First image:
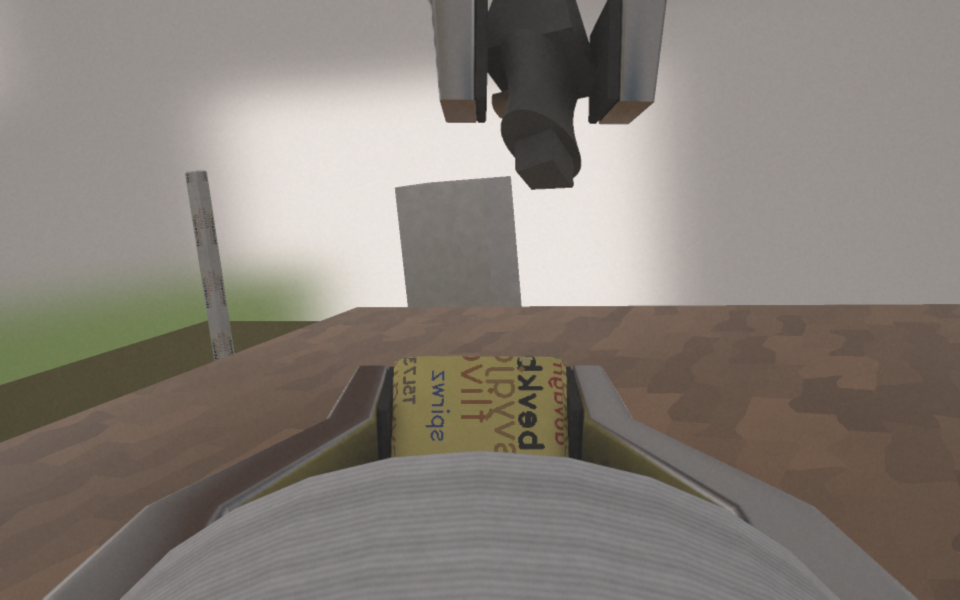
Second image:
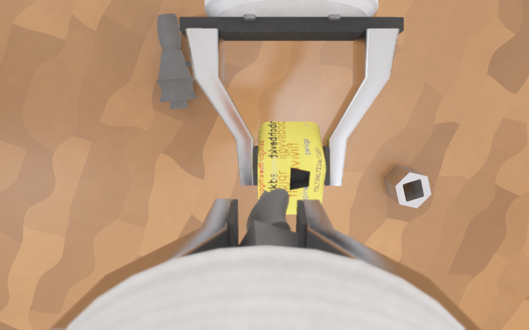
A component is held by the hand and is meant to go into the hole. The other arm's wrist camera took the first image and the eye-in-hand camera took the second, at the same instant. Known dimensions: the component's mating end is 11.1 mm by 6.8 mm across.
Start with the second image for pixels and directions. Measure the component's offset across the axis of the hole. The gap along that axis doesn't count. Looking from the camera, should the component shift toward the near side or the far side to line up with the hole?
Far side
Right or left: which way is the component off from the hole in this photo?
It's off to the left.
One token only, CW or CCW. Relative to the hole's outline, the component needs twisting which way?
CCW
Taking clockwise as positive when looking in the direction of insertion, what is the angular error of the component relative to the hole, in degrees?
23°
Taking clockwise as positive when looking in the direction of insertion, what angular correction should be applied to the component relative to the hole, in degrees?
-23°
